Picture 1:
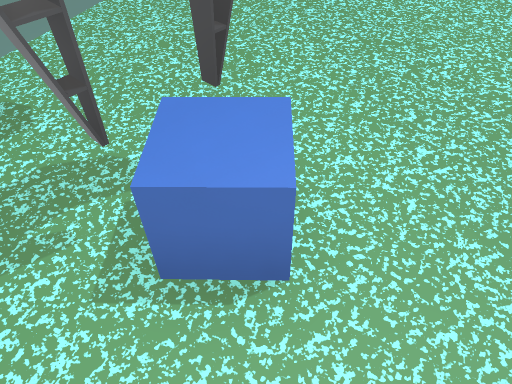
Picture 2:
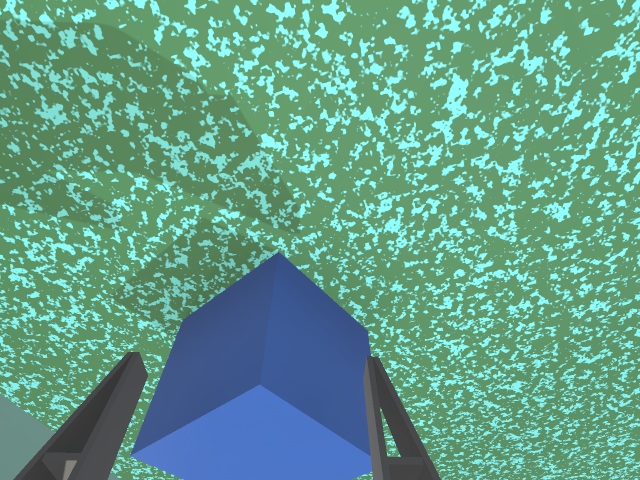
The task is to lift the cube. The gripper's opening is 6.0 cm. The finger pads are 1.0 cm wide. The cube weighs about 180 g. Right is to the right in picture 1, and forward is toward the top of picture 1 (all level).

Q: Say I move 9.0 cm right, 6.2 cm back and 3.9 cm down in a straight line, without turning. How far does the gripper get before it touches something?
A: About 2.2 cm
